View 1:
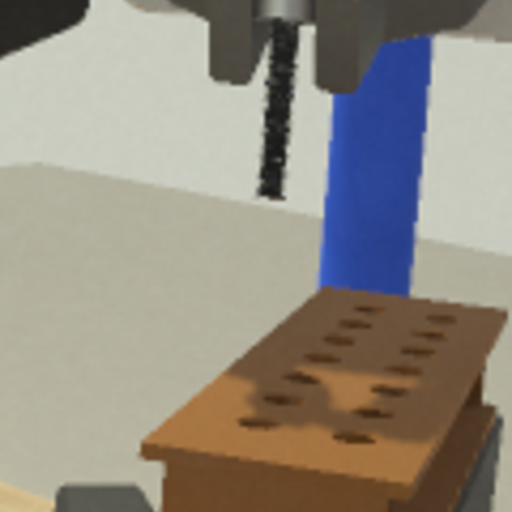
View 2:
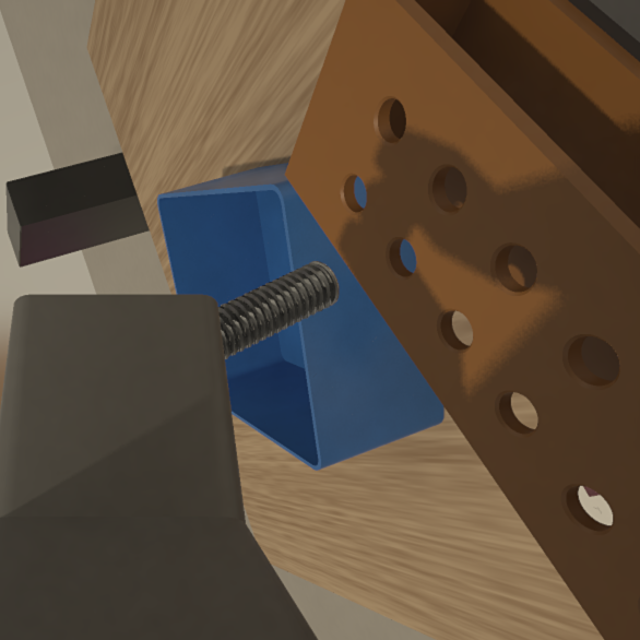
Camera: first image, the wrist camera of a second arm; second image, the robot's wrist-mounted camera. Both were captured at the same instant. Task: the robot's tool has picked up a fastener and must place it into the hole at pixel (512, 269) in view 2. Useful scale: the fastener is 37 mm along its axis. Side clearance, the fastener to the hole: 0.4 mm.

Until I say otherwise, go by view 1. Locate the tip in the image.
x=270, y=199
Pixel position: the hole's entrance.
x=303, y=377
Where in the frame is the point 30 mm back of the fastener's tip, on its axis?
x=285, y=31
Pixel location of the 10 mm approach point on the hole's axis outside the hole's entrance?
x=308, y=324
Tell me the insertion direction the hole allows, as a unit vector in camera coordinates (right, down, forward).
[-0.04, 0.97, 0.25]
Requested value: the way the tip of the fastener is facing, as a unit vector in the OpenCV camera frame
[-0.09, 0.99, 0.10]
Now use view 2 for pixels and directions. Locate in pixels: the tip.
x=323, y=283
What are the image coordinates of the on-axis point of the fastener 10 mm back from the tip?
x=256, y=315
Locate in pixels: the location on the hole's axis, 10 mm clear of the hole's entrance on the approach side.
x=453, y=289
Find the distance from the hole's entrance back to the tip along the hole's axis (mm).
32 mm
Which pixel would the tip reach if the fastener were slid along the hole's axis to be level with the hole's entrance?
x=537, y=214
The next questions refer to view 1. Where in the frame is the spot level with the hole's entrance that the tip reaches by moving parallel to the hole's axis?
x=256, y=374
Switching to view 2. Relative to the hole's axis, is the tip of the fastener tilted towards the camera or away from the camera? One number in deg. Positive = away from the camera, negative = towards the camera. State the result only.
4.5
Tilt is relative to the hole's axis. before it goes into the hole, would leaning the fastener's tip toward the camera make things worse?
no
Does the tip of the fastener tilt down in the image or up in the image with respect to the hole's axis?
up
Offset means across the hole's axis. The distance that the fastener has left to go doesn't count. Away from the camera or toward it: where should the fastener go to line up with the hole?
Away from it
